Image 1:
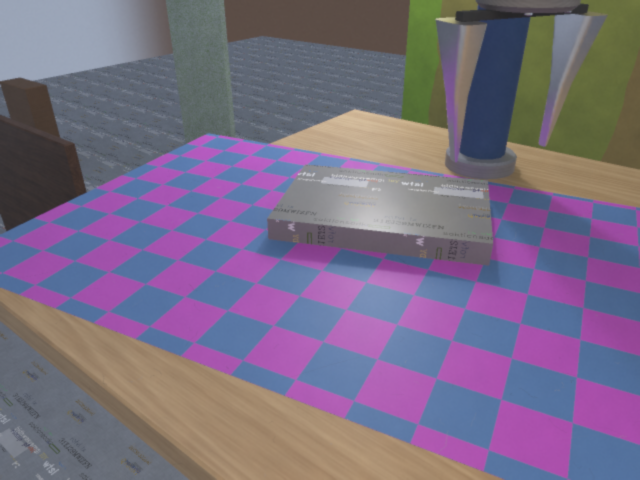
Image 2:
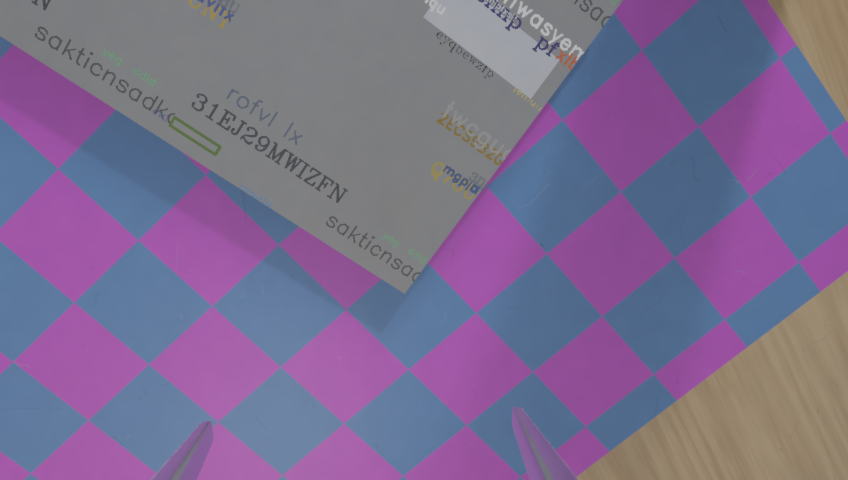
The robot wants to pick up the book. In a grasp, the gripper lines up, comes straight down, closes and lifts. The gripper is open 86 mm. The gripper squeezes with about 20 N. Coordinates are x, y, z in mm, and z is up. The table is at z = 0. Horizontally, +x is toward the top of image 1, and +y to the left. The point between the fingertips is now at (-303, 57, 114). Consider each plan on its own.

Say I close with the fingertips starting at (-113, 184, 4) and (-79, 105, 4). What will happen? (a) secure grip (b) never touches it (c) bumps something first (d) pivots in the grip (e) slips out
c

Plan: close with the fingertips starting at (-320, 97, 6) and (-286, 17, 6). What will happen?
A finger catches its edge, and pushes it aside.

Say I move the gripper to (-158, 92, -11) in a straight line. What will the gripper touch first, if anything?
The book
